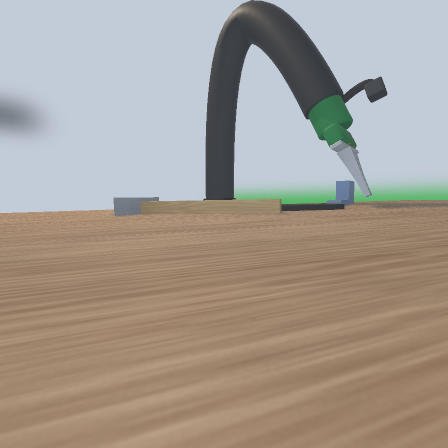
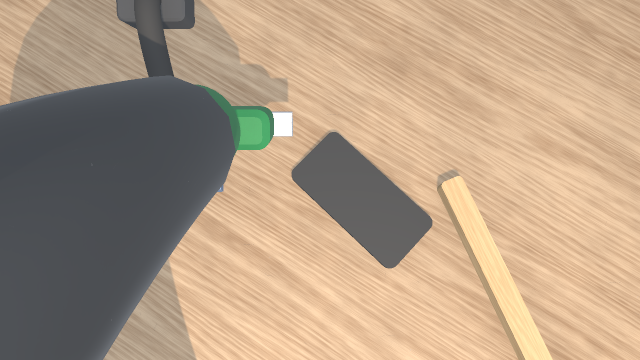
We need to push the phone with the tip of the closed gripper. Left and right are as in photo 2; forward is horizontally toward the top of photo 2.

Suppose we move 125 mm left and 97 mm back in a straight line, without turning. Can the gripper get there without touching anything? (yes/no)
no
